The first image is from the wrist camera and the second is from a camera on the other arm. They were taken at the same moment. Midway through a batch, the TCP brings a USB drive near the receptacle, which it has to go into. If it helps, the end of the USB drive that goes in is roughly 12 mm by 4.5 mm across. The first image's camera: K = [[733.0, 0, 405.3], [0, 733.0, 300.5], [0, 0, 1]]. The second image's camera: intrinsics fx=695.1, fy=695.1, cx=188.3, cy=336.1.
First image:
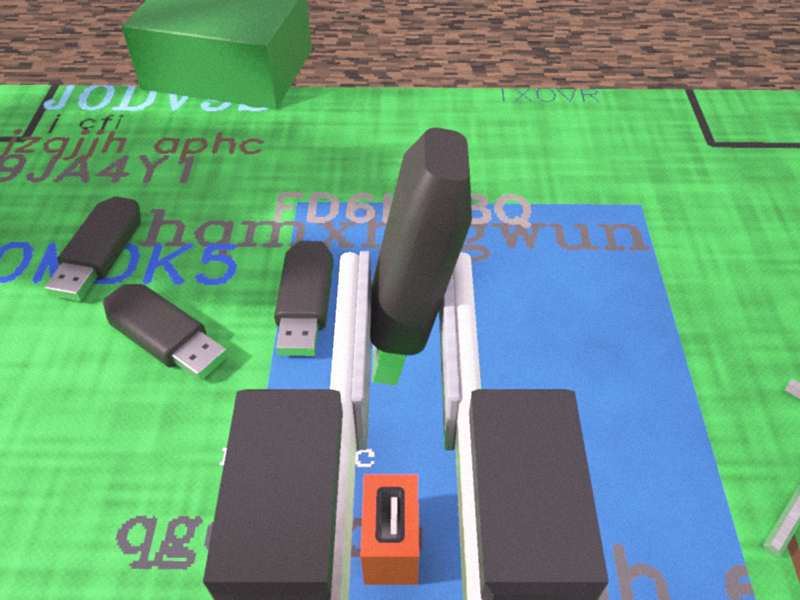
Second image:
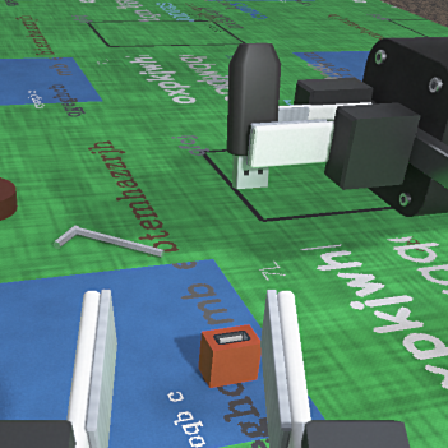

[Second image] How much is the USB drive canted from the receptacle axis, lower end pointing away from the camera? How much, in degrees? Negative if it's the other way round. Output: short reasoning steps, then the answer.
If it were straight, the USB drive would be seen about 67° from end-on
It's seen about 77° from end-on
Its tail end leans 77 - 67 = 10° away from the camera, so its lower end points toward the camera
So: -10

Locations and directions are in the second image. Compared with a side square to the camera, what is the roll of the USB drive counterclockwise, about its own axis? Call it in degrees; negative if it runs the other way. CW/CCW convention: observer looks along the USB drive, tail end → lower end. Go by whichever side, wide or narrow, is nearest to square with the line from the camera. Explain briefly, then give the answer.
Across its lower end, its midline runs from (234, 188) to (265, 185)
Square to the camera, that would run from (232, 186) to (267, 187)
So it's rolled about 25° counterclockwise
So: +25

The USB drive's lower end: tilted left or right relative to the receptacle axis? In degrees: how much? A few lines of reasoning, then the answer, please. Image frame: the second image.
Lower end at (250, 187)
30 mm back along its center line: (253, 97)
If it were straight, that would be at (260, 101)
The difference has a component of 7.4 px left
At about 3.04 px/mm, that's 7.4 / 3.04 = 2.4 mm
Its tail end leans asin(2.4 / 30) = 5° that way, so its lower end points right
So: Right, 5°

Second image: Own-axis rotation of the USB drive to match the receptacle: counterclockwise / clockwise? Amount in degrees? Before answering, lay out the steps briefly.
Across its lower end, its midline runs from (234, 188) to (265, 185)
Matched to the receptacle, that would run from (234, 188) to (265, 185)
So it's rolled about 0°
So: 0°
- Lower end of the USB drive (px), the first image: (385, 356)
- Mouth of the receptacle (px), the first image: (390, 514)
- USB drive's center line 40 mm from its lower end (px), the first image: (435, 190)
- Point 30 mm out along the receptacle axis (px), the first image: (388, 454)
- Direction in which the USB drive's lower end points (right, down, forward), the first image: [-0.20, 0.63, 0.75]
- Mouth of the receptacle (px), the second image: (231, 337)
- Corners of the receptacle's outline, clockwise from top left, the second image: (215, 336), (243, 331), (248, 338), (219, 343)
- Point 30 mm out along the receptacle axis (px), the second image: (239, 274)
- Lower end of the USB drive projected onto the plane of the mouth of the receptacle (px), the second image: (231, 337)
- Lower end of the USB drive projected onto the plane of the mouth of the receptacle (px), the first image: (390, 513)

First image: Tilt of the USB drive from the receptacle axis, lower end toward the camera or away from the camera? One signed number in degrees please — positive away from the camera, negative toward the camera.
+1
